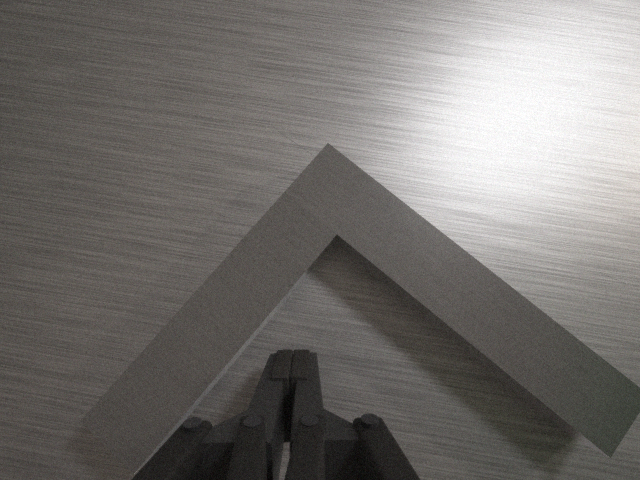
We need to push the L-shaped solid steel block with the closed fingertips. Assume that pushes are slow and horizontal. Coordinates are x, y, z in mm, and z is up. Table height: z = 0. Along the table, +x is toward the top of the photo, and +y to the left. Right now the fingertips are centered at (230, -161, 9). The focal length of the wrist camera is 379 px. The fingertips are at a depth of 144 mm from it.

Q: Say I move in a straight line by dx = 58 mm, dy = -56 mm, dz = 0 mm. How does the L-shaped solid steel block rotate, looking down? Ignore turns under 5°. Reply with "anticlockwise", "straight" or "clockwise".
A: straight
